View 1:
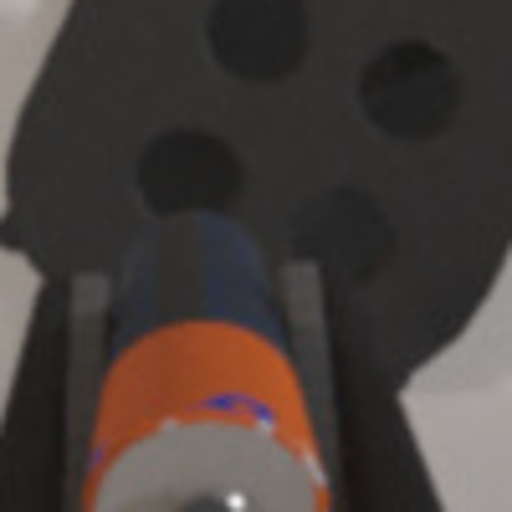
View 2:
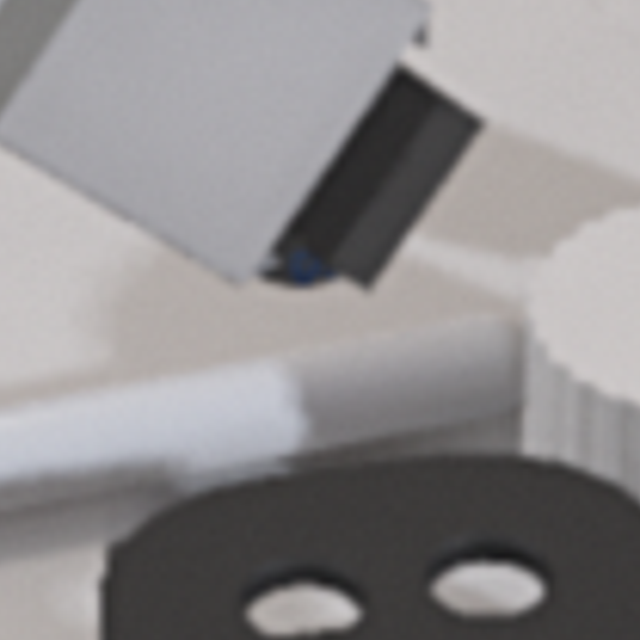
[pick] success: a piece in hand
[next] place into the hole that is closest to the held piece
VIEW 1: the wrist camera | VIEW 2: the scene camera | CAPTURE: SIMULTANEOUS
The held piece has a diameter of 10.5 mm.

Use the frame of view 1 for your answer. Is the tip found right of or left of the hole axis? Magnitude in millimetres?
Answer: 0.0 mm
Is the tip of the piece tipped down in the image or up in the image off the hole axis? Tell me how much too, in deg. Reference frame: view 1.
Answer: Up, 0.1°
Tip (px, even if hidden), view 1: (194, 273)
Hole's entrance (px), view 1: (188, 179)
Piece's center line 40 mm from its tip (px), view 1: (204, 479)
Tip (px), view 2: (300, 257)
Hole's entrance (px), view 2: (303, 597)
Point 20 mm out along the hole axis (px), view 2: (302, 432)
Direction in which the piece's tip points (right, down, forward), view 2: [0.05, 0.77, 0.64]
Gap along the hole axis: 40.4 mm
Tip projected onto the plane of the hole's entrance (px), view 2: (303, 597)
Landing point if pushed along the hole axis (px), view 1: (189, 179)
